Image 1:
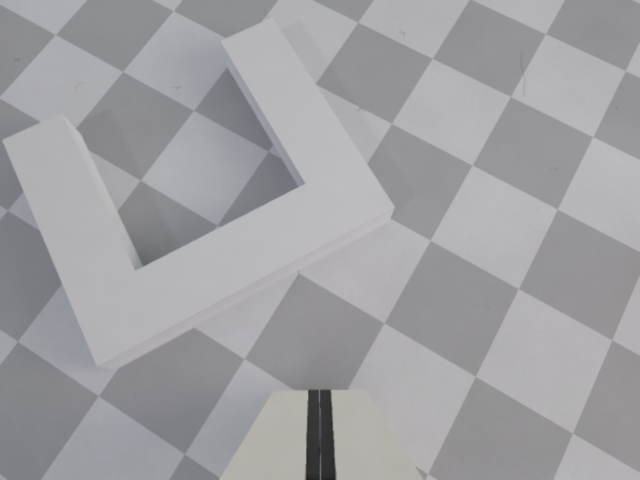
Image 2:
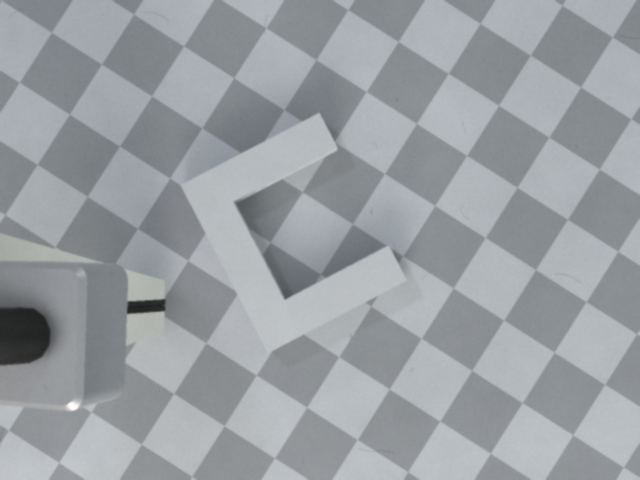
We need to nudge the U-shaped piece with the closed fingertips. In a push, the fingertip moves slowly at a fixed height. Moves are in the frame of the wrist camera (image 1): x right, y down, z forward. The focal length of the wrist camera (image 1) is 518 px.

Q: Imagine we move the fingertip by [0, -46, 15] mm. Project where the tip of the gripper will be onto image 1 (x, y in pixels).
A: [321, 212]

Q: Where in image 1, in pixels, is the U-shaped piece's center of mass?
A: [209, 201]

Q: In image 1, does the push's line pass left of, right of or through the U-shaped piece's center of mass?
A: Right of it

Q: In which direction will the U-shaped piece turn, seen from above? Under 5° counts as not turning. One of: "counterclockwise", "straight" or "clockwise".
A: counterclockwise
